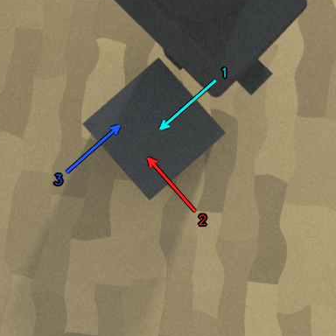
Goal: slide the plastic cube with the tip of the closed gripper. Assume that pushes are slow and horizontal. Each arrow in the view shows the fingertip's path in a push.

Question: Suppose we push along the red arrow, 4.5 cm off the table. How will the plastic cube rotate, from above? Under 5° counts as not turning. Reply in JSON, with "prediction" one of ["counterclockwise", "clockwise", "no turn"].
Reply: {"prediction": "clockwise"}
